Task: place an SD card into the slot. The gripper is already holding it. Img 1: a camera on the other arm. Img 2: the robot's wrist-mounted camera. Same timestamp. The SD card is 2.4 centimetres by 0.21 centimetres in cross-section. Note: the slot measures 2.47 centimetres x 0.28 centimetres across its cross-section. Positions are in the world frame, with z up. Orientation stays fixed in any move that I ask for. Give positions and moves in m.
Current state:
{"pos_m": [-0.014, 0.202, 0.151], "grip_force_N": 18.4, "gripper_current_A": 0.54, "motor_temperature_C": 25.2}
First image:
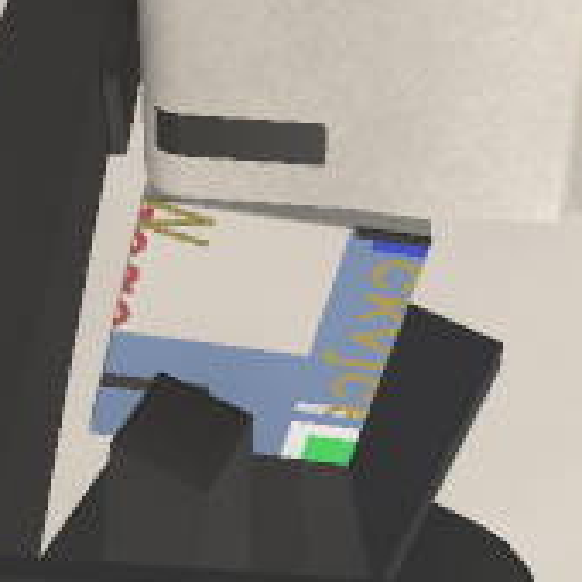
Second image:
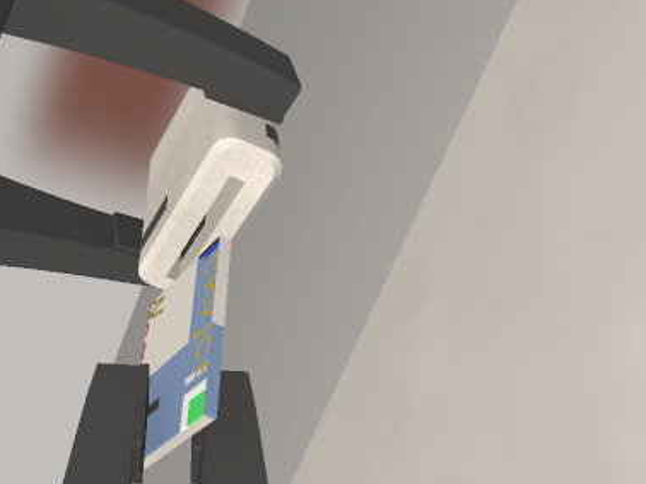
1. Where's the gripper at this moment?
[-0.014, 0.202, 0.151]
